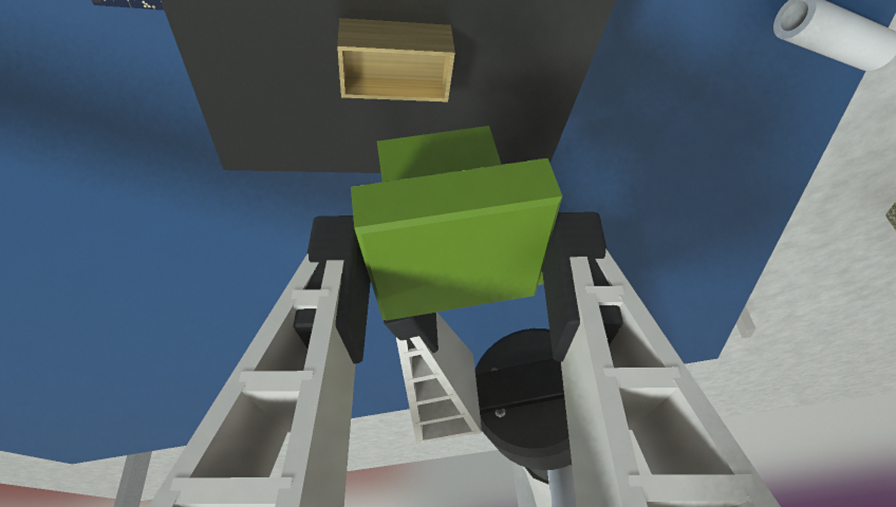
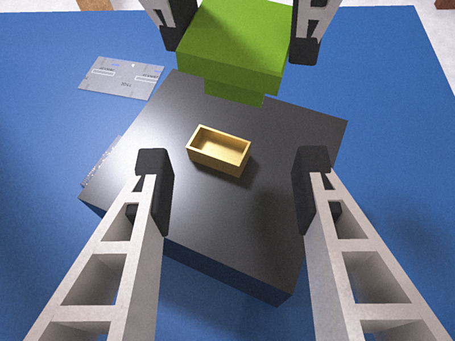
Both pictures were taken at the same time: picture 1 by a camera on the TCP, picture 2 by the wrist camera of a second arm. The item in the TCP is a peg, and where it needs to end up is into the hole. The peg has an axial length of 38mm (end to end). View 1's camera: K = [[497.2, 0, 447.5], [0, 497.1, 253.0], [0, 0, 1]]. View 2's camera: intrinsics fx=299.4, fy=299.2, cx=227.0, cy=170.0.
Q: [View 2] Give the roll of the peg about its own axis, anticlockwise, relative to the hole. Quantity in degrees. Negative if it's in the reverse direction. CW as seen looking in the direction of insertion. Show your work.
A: Across its leading end, its midline runs from (209, 86) to (262, 99)
Matched to the hole, that would run from (211, 83) to (261, 102)
So it's rolled about 8° anticlockwise
=> 8
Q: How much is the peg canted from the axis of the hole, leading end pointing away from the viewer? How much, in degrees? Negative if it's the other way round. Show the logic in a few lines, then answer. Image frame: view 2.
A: If it were straight, the peg would be seen about 44° from end-on
It's seen about 42° from end-on
Its back end leans 44 - 42 = 2° toward the viewer, so its leading end points away from the viewer
=> 2
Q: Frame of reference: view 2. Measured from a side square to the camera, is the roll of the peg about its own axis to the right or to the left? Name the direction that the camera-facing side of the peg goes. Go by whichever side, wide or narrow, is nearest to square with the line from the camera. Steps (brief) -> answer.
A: Across its leading end, its midline runs from (209, 86) to (262, 99)
Square to the camera, that would run from (208, 90) to (262, 95)
So it's rolled about 11° to the left
=> left
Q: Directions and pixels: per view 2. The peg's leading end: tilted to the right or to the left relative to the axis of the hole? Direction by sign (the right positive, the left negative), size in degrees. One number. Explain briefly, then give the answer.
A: Leading end at (235, 92)
30 mm back along its center line: (240, 43)
If it were straight, that would be at (234, 41)
The difference has a component of 6.0 px to the right
At about 2.41 px/mm, that's 6.0 / 2.41 = 2.5 mm
Its back end leans asin(2.5 / 30) = 5° that way, so its leading end points to the left
=> -5
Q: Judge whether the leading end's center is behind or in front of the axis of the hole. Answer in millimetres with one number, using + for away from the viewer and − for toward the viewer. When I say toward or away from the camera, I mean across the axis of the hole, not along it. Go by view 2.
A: 3.0
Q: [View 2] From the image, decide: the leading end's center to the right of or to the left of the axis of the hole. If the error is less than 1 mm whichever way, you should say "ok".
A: right
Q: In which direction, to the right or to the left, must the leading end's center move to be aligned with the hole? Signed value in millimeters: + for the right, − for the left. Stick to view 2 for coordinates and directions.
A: -11.5
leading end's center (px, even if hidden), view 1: (434, 148)
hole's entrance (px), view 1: (396, 75)
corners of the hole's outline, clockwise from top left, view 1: (342, 50), (450, 56), (444, 98), (345, 94)
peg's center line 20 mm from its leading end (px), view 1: (446, 207)
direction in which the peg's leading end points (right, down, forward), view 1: [-0.17, -0.83, 0.53]
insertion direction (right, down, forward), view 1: [-0.08, -0.83, 0.55]
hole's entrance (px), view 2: (218, 144)
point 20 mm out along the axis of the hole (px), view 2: (216, 124)
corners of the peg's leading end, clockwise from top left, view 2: (212, 78), (264, 91), (259, 107), (206, 94)
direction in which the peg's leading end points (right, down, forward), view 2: [-0.05, 0.45, 0.89]
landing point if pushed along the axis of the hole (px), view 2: (236, 139)
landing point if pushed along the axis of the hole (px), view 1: (425, 55)
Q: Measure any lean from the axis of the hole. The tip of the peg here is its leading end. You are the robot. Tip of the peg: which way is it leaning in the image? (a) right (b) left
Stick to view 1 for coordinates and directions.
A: b
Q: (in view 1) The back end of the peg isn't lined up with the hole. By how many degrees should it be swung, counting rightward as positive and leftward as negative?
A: -5°
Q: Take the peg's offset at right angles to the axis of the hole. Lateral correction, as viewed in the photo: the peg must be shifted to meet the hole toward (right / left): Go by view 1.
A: Left
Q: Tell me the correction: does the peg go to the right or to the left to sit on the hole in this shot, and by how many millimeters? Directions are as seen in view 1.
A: To the left, 9.7 millimeters
